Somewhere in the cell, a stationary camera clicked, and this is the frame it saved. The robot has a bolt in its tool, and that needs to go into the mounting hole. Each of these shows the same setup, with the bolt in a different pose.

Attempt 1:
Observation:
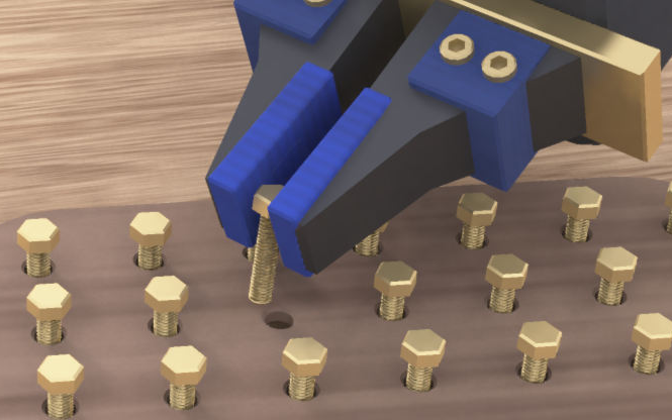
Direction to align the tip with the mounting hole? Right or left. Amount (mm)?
Right, 4 mm
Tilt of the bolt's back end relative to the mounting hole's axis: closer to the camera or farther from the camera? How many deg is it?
Farther, 6°
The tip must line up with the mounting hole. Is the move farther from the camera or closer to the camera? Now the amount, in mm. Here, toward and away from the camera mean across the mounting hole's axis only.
Closer, 2 mm
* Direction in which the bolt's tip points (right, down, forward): [-0.11, 0.87, 0.49]

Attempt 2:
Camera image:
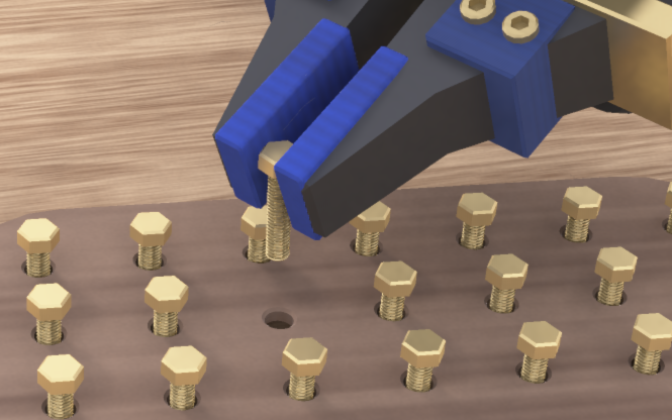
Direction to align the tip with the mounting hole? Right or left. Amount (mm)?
Right, 1 mm
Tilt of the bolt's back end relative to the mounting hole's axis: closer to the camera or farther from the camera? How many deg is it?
Closer, 1°
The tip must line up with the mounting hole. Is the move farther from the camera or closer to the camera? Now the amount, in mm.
Farther, 1 mm
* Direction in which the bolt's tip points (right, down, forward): [-0.01, 0.81, 0.58]

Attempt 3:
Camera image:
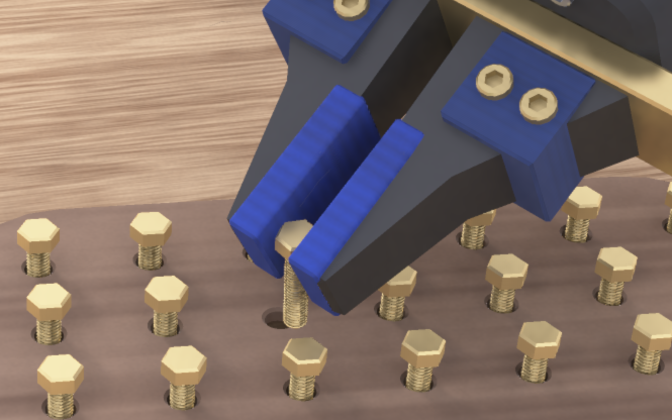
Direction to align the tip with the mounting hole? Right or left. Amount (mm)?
Left, 3 mm
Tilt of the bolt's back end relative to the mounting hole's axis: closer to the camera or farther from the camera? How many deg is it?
Closer, 11°
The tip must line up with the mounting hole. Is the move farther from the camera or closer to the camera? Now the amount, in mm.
Farther, 8 mm
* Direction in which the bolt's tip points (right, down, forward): [0.01, 0.70, 0.72]
